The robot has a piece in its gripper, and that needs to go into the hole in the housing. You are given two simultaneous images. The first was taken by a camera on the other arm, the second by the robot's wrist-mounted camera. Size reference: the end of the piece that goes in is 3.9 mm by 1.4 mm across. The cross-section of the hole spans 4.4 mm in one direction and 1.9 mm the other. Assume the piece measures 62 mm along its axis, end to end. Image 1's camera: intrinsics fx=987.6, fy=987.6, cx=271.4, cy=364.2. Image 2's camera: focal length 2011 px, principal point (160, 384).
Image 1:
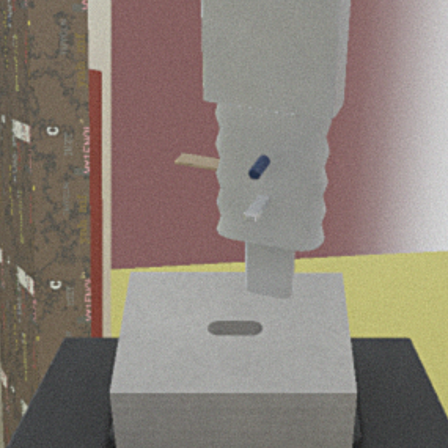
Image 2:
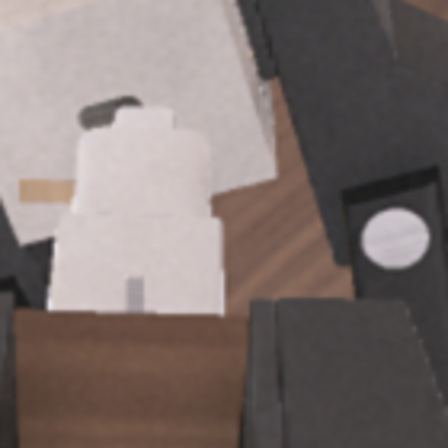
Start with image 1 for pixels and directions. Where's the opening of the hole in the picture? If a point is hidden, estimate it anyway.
(235, 328)
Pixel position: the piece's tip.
(269, 291)
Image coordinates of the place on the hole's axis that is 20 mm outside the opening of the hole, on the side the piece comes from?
(231, 88)
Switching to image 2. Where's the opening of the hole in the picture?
(110, 113)
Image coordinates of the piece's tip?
(145, 116)
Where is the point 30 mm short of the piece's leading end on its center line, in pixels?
(132, 386)
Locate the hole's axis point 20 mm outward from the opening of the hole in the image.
(100, 287)
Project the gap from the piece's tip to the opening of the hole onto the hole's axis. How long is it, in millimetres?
3.0 mm
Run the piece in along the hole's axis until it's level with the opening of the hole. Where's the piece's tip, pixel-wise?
(146, 93)
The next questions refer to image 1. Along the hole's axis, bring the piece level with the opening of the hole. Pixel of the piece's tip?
(268, 322)
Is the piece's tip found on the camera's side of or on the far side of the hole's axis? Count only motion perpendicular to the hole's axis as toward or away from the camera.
far side
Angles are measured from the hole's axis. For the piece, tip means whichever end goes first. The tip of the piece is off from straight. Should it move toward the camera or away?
away
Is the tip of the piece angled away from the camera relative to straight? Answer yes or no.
no
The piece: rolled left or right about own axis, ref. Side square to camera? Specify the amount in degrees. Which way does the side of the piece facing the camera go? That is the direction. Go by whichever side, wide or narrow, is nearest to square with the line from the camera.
left, 17°
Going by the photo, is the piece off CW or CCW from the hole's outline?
It's off 19° CW.
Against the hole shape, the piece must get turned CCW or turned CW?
CCW
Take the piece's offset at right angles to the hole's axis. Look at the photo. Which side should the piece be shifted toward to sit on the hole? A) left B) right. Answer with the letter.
A
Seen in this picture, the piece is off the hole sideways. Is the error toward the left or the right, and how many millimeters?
Toward the right, 2.7 mm
